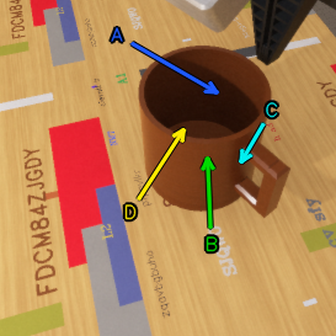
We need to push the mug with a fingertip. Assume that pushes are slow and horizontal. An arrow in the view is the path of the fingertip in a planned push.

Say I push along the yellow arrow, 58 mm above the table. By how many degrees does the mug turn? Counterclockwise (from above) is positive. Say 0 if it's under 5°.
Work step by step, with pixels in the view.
The push goes from [139, 198] to [183, 129].
In the view, it goes mostly up.
The center of mass is at [206, 140]. Projected to the push's height, it's at [208, 119].
The push's line passes left of the center of mass.
Pushing up, left of the center of mass, turns it clockwise.
Answer: -17
